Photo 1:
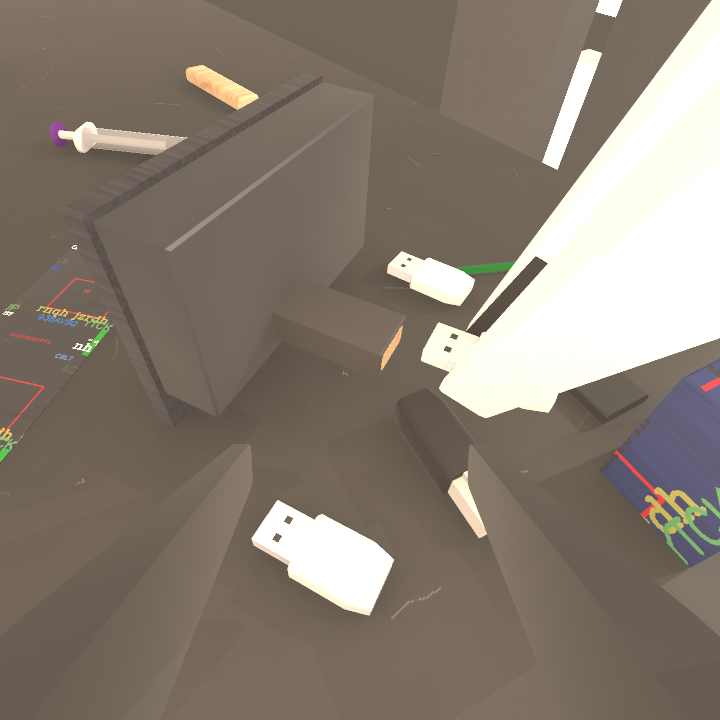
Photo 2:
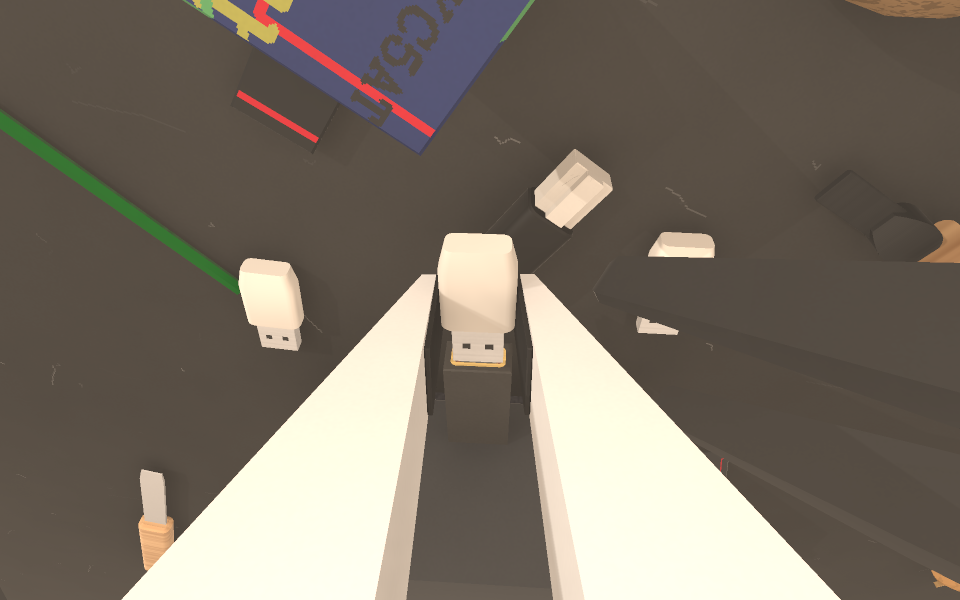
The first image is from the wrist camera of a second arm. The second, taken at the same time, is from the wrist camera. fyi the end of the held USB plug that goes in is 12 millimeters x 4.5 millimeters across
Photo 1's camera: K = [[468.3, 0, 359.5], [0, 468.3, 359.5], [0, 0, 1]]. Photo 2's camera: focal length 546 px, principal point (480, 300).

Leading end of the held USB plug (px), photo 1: (429, 341)
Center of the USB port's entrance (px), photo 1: (391, 347)
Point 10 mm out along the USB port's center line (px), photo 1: (423, 360)
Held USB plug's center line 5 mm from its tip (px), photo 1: (446, 347)
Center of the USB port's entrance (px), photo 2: (478, 356)
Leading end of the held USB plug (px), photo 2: (478, 355)
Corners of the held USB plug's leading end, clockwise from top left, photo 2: (454, 347), (503, 349), (502, 363), (453, 361)
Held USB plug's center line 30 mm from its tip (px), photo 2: (478, 259)
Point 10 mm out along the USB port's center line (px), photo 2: (478, 330)
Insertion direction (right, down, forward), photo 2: [0.00, 0.72, 0.69]
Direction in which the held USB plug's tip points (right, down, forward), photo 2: [0.00, 0.72, 0.69]
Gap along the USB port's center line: 10.4 mm
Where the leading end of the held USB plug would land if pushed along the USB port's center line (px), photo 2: (478, 381)
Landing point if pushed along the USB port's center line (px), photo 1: (394, 327)
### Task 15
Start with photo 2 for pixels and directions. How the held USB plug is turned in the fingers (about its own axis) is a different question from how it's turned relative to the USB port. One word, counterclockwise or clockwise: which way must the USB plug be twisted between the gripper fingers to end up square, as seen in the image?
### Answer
counterclockwise
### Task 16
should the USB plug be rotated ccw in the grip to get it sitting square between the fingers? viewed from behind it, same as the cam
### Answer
yes
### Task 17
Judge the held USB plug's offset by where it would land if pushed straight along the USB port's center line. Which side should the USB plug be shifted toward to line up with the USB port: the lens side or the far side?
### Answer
the far side
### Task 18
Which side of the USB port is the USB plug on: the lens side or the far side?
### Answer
the lens side
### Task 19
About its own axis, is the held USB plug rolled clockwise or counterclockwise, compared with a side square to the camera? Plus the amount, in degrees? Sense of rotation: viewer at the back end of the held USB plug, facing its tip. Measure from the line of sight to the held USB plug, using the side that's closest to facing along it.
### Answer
Clockwise, 4°
